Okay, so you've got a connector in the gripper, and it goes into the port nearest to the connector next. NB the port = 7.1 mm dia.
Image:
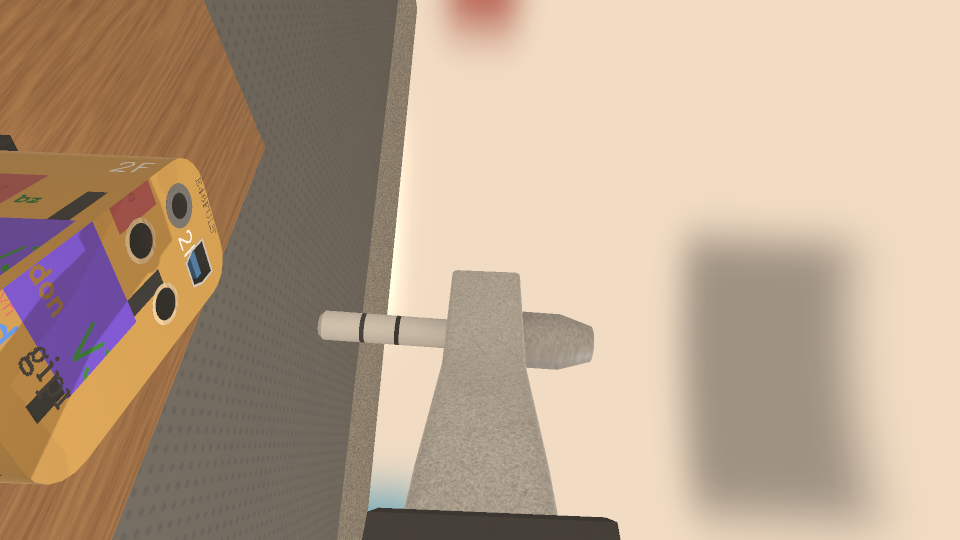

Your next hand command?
Swing the connector's back end 2 degrees toward the viewer, pivoting on its tip. Move the connector 3 mm toward the top of the picture and 3 mm toward the viewer. Then push it straight in.
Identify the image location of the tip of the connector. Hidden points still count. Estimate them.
(320, 324)
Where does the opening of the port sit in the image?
(165, 303)
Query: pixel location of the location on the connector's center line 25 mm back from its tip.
(434, 332)
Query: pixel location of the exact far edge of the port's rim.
(175, 304)
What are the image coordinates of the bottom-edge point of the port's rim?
(163, 320)
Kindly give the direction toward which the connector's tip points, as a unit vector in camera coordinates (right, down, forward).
[-1.00, -0.08, -0.03]
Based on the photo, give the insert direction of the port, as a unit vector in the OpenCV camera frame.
[-1.00, -0.04, 0.00]
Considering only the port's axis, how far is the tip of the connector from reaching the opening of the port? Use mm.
32 mm
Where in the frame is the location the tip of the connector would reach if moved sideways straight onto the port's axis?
(316, 310)
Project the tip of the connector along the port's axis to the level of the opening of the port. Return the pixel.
(173, 318)
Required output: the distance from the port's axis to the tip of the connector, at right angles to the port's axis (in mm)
5
